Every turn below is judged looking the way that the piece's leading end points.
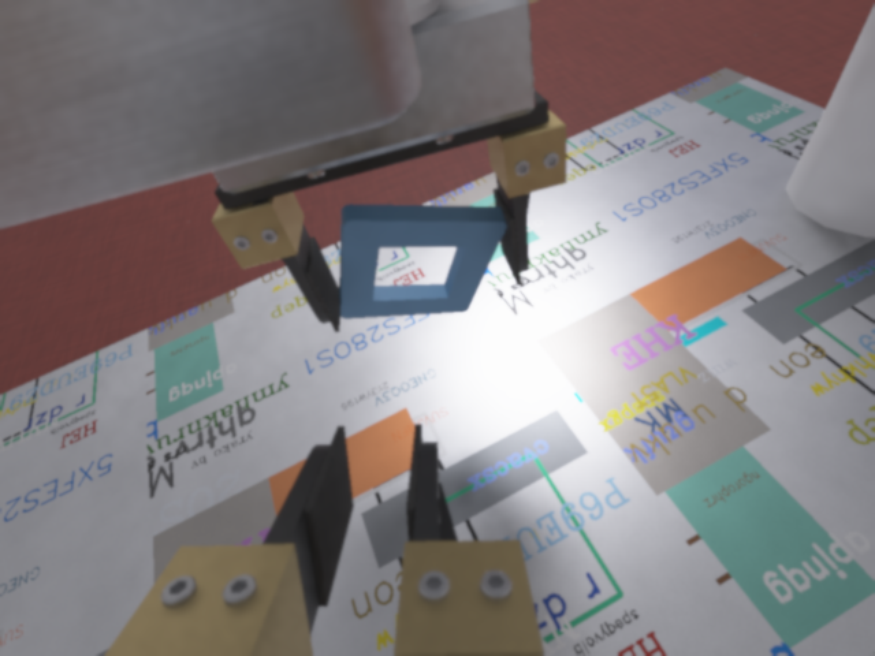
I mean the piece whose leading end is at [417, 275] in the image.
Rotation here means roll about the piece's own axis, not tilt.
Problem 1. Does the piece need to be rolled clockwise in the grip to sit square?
yes
